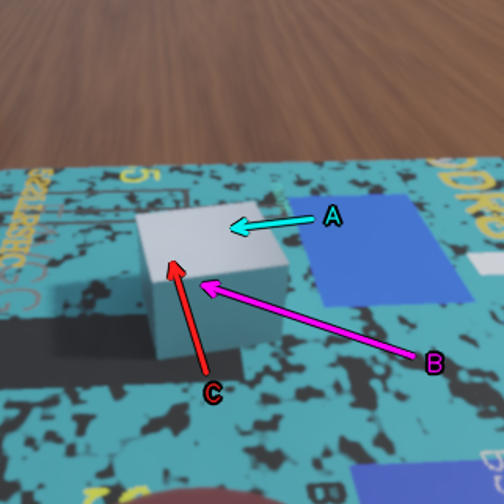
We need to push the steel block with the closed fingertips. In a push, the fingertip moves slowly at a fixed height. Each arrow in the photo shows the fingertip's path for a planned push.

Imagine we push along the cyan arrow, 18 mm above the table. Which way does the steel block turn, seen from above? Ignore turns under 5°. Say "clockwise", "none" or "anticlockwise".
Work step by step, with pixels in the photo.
The push goes from (312, 218) to (233, 228).
In the photo, it goes mostly left.
The center of mass is at (207, 277). Projected to the push's height, it's at (207, 263).
The push's line passes above the center of mass.
Pushing left, above the center of mass, turns it counterclockwise.
Answer: anticlockwise
